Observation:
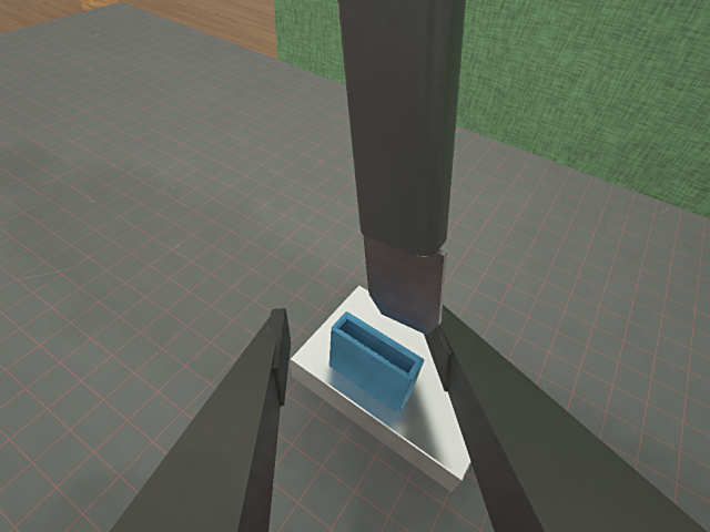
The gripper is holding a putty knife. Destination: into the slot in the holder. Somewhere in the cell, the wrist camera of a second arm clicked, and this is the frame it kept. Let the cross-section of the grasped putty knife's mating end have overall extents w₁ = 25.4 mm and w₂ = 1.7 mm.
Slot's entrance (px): [376, 343]
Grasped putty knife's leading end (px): [403, 323]
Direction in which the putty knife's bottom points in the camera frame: [0.10, 0.72, 0.68]
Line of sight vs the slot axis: 32.2 degrees
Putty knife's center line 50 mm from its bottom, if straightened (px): [437, 207]
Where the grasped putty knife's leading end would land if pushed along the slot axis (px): [398, 342]

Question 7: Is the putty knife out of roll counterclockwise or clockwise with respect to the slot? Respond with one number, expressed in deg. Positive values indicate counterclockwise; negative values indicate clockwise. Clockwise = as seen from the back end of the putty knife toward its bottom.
0.0

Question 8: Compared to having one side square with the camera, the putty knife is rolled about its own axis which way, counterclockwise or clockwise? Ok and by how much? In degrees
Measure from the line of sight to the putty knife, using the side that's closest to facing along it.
Clockwise, 30.7 degrees

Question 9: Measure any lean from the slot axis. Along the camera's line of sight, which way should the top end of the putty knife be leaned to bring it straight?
Toward the camera

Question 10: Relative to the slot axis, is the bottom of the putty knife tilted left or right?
Right

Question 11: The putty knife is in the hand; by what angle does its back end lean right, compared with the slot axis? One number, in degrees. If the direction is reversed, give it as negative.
-10.3

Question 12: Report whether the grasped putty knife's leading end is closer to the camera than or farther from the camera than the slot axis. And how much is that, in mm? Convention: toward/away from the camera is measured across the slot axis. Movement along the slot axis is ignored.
Farther, 2.6 mm

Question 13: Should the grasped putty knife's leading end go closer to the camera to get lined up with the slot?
Yes
